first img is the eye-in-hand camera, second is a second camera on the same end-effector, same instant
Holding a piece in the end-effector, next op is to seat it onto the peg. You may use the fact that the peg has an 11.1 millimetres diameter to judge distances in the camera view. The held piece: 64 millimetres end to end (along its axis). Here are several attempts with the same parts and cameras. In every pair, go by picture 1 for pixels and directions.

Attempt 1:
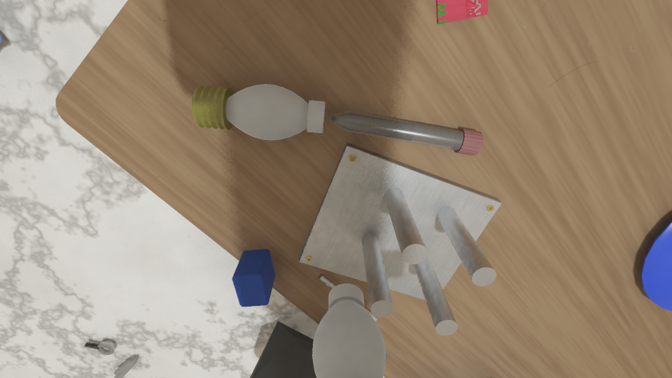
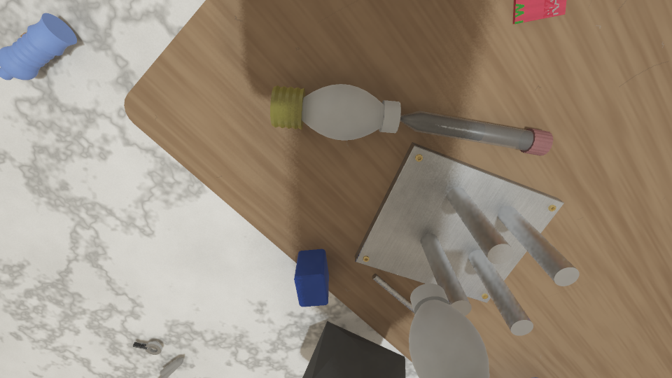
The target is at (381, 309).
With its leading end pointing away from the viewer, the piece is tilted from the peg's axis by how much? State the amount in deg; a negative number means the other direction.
-1
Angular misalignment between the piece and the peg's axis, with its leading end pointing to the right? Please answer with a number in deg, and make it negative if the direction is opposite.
0
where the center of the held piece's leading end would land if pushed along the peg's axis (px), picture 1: (345, 292)
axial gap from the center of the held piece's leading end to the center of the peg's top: 2.6 mm

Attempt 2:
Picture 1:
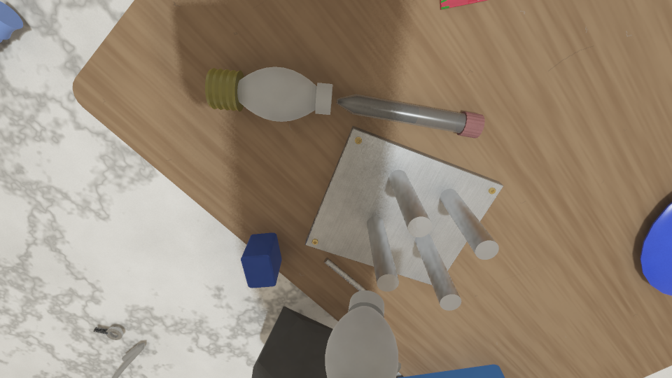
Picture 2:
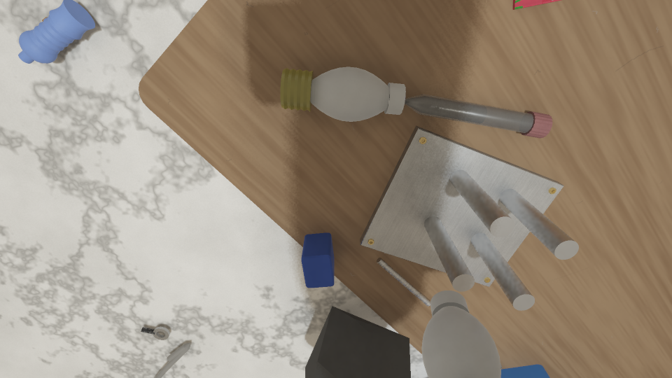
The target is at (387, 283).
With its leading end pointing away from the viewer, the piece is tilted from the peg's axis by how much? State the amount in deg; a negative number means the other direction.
4
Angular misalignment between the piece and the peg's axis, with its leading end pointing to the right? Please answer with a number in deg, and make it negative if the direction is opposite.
9
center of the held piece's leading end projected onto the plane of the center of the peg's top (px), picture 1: (364, 285)
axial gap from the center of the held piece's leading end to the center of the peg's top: 12.7 mm

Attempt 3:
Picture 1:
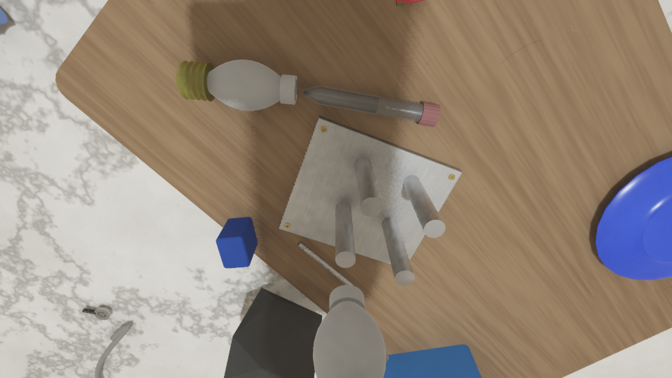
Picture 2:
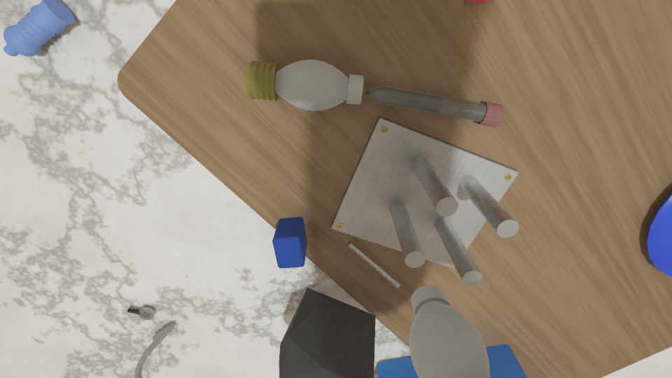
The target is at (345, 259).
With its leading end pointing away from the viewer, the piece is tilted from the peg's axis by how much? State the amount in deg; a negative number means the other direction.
0
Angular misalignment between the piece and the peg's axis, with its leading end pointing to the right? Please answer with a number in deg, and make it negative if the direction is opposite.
0
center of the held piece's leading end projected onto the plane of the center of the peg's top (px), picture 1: (345, 259)
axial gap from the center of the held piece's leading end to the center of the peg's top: 28.1 mm

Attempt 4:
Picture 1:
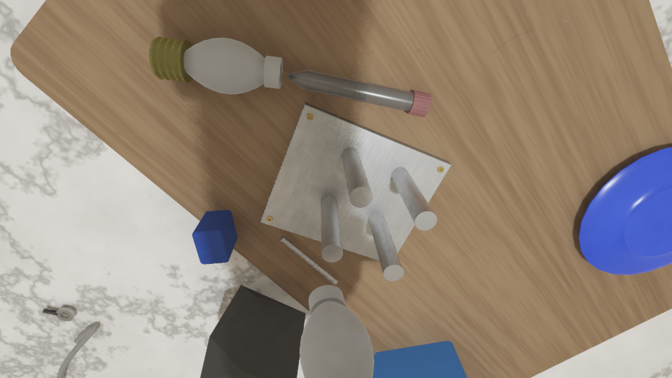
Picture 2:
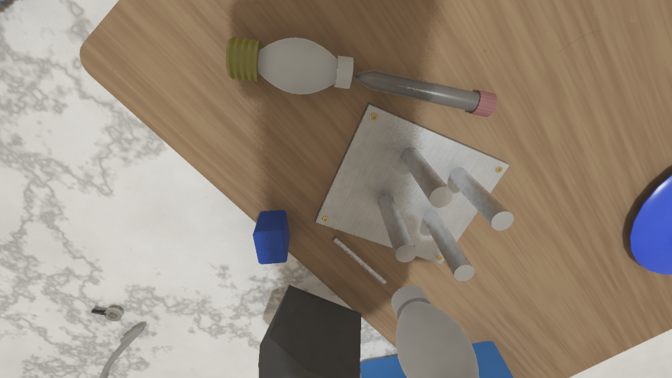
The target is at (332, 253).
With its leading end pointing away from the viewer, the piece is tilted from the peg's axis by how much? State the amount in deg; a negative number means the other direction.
-1
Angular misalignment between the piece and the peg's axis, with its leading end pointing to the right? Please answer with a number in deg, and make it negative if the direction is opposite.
-7
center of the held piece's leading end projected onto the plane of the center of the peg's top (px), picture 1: (324, 266)
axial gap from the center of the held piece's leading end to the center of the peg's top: 22.1 mm

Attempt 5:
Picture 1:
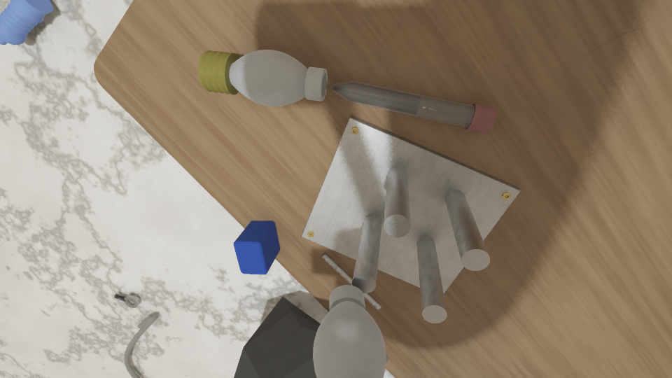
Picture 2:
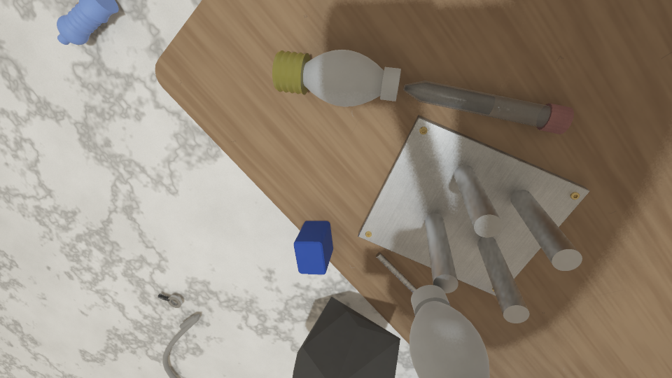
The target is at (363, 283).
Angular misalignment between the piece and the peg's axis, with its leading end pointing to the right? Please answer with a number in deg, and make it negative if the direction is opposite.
-10
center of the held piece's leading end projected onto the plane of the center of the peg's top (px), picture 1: (347, 292)
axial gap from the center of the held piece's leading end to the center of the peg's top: 3.5 mm

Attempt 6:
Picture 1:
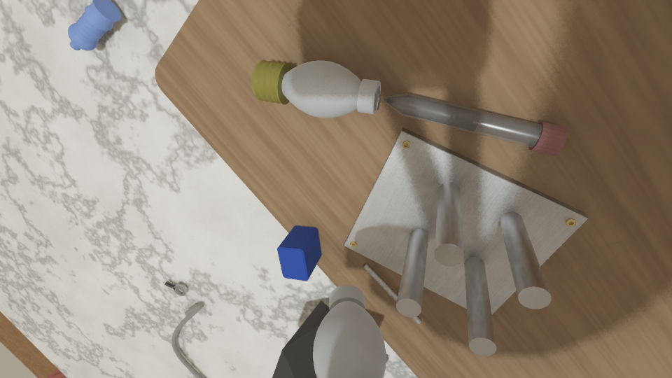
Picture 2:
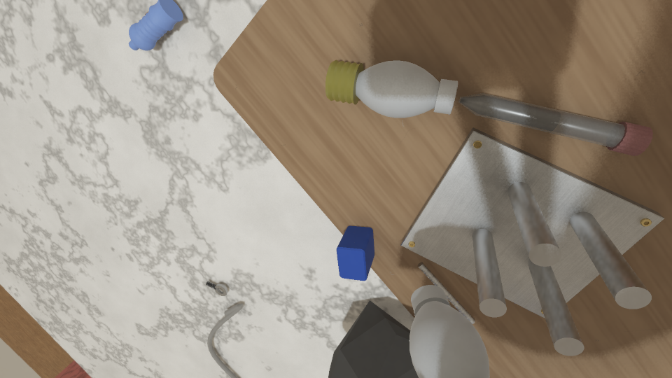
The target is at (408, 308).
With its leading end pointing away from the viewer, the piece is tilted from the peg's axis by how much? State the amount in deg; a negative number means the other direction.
4
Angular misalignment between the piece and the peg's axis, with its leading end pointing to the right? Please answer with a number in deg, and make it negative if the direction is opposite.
-17
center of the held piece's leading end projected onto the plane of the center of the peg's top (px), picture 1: (348, 294)
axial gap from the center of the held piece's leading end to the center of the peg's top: 2.5 mm
